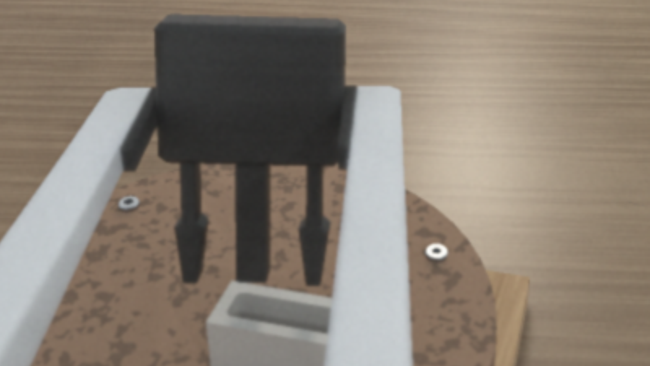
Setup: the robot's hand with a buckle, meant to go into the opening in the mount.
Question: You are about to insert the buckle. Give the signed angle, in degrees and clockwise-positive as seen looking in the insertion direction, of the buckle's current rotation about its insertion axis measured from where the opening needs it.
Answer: -14°
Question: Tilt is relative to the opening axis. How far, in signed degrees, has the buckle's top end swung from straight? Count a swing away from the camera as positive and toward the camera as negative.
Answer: +11°
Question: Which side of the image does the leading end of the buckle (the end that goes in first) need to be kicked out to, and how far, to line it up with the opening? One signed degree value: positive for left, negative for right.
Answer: -3°
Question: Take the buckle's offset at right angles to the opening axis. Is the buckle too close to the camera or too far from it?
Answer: Too far
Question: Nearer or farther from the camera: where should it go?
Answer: nearer
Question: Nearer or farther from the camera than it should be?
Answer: farther
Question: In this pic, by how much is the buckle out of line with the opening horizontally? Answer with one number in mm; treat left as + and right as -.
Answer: +7.7 mm
